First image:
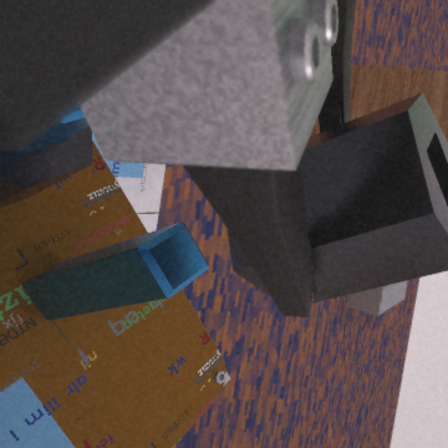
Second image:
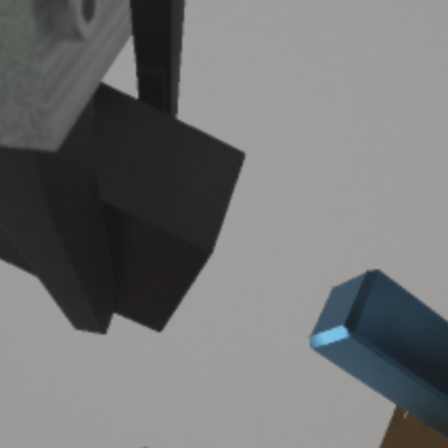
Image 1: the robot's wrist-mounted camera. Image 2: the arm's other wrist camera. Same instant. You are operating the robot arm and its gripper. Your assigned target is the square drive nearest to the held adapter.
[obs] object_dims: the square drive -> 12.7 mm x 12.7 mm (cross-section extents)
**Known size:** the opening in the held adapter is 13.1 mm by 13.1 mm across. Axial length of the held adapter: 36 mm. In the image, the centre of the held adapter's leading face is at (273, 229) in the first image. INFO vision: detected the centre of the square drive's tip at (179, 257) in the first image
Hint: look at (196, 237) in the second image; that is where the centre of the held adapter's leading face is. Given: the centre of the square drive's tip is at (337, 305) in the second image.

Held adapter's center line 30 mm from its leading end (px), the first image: (412, 185)
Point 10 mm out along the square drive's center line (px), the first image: (208, 250)
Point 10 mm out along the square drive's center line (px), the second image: (289, 270)
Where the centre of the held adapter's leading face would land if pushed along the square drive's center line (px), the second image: (325, 328)
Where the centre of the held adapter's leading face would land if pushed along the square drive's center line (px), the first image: (195, 250)

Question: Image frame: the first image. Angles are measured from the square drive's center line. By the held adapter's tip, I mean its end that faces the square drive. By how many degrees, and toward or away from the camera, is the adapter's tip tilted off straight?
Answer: 10.8 degrees, toward the camera.

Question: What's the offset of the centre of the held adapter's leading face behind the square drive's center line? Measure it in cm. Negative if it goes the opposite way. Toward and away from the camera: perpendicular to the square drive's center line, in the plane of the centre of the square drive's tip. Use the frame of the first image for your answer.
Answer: +0.43

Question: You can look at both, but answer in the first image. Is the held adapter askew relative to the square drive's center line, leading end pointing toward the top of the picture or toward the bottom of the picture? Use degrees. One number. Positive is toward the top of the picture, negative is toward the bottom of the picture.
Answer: -2.2

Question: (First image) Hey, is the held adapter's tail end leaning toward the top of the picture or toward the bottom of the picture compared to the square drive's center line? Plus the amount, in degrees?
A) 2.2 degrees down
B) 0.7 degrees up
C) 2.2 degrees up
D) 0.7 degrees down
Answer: C
